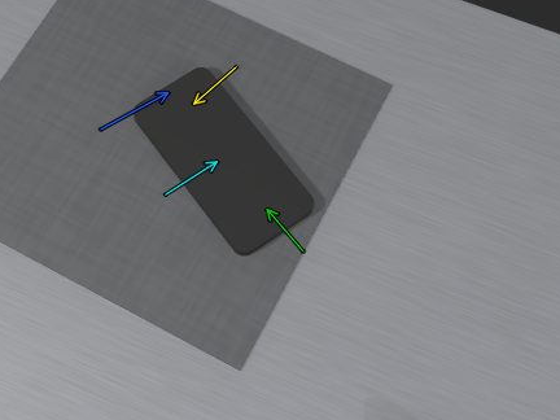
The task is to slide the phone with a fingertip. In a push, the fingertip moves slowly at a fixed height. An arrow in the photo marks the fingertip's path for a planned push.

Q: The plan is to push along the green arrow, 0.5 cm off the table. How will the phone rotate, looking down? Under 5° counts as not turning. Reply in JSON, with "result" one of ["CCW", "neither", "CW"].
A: {"result": "neither"}
